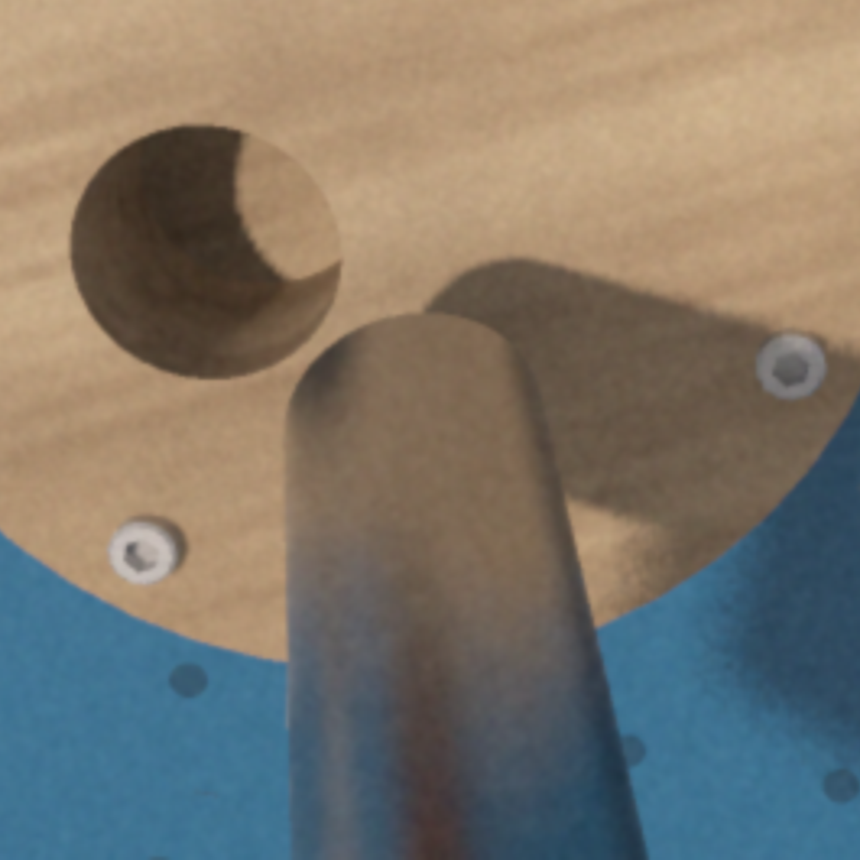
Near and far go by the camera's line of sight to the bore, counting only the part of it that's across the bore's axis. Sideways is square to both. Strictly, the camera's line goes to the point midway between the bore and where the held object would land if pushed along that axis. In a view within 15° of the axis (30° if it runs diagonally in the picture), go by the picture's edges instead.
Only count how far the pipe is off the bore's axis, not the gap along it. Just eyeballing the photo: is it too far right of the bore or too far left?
It's too far right.

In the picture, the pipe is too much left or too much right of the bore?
Too much right

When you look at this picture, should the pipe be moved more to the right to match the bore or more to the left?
left

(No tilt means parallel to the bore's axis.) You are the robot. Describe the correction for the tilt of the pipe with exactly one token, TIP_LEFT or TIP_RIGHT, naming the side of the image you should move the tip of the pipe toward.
TIP_RIGHT

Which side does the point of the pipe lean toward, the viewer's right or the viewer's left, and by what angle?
The viewer's left, 14°
